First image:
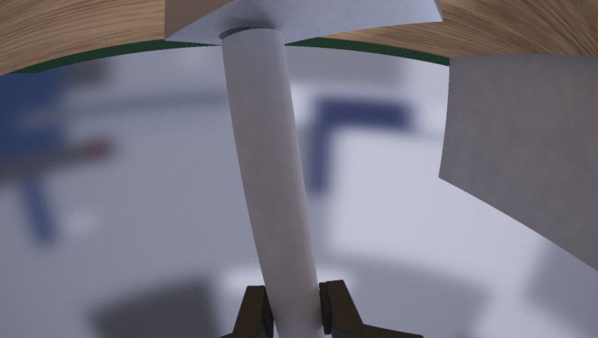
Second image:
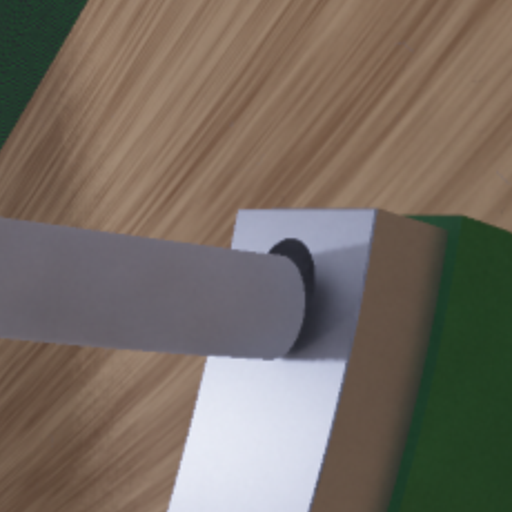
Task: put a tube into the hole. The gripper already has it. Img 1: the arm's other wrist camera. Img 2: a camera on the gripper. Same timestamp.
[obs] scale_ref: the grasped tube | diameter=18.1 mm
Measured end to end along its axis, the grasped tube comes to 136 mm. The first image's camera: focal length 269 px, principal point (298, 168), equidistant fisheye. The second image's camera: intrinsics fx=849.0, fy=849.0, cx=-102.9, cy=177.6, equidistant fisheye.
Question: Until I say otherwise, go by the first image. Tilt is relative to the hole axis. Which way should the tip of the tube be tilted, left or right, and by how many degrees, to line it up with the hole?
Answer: Right, 4 degrees
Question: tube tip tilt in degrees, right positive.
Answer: -4
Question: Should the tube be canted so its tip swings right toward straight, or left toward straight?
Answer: Right
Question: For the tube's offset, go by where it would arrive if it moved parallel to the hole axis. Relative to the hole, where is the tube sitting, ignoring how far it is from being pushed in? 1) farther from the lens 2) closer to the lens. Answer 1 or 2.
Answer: 2
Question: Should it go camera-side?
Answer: No.
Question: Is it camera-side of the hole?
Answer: Yes.
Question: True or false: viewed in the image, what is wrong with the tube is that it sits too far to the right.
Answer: True
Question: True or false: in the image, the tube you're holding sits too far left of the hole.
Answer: False
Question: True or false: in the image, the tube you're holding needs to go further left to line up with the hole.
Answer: True
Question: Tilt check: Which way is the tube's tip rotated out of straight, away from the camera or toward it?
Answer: The tip is rotated 3° away from the camera.
